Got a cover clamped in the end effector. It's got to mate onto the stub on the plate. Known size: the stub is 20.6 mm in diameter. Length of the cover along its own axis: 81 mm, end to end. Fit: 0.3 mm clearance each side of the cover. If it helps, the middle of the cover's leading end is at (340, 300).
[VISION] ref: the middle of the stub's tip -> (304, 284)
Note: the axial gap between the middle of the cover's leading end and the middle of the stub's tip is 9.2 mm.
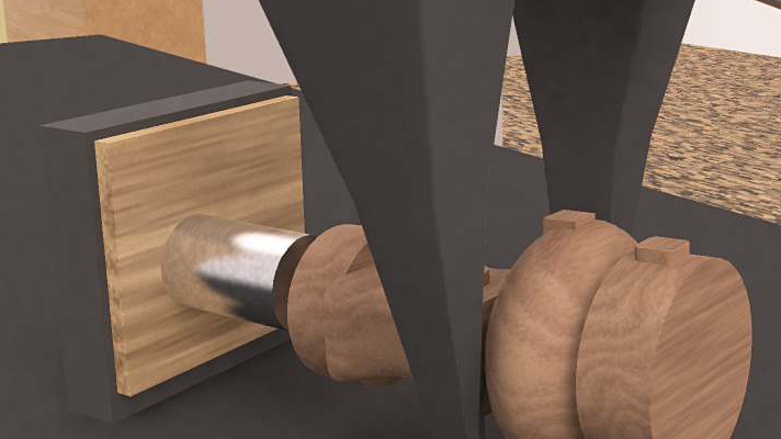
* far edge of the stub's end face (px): (333, 290)
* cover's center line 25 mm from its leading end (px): (437, 318)
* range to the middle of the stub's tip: 25.9 cm
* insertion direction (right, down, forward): [-0.83, -0.15, 0.54]
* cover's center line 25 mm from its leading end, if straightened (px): (442, 322)

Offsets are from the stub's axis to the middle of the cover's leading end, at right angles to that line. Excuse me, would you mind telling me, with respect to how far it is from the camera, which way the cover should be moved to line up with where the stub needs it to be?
Nearer the camera

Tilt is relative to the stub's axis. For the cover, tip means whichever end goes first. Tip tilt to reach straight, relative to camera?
4.9° toward the camera.

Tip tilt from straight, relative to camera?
4.9° away from the camera.

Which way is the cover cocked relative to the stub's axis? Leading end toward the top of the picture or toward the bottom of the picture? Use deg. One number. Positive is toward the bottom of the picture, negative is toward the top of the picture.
1.3

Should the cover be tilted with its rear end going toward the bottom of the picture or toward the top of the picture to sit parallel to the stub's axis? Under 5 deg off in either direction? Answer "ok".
ok
